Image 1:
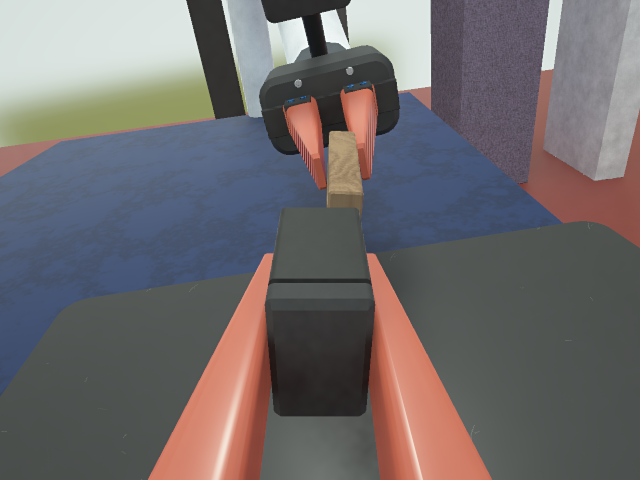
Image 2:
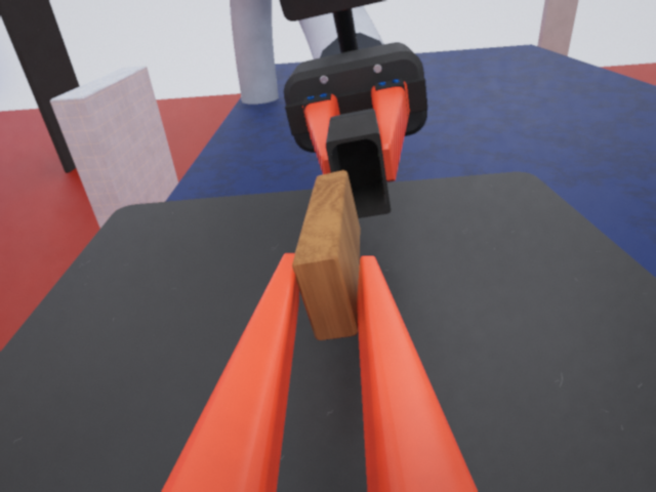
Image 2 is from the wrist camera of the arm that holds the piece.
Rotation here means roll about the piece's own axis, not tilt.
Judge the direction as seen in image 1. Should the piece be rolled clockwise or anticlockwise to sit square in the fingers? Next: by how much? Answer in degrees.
15.2° anticlockwise
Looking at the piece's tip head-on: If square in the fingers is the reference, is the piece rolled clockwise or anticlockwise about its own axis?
clockwise
